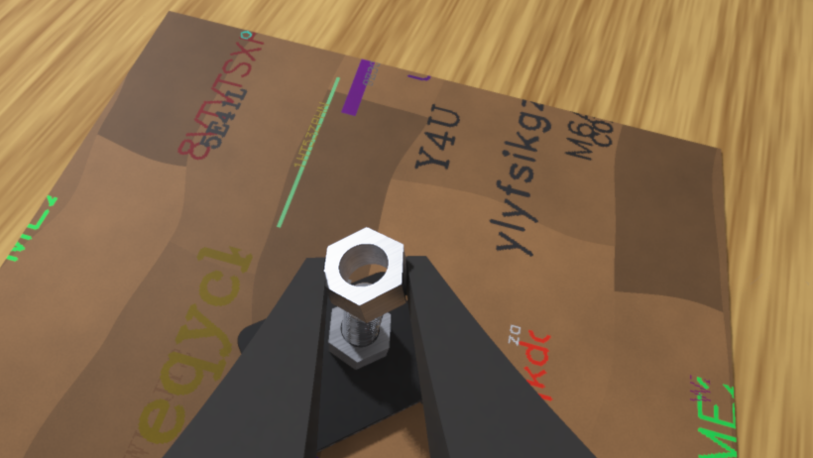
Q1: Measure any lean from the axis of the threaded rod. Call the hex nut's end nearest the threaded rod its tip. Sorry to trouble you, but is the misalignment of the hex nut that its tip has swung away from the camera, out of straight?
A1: No
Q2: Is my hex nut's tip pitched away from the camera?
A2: No.
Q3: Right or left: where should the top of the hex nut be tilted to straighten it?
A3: right
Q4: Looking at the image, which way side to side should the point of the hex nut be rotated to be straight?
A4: Left
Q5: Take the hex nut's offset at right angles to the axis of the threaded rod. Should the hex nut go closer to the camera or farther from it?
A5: Closer
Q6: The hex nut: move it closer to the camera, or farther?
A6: Closer
